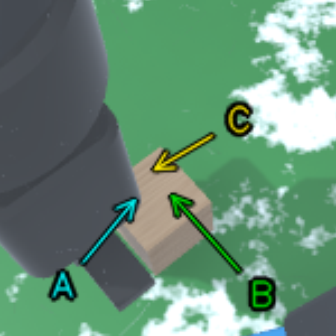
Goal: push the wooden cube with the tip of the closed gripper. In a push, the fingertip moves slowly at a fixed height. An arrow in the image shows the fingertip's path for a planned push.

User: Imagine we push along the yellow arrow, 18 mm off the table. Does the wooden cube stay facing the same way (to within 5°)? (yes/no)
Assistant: no
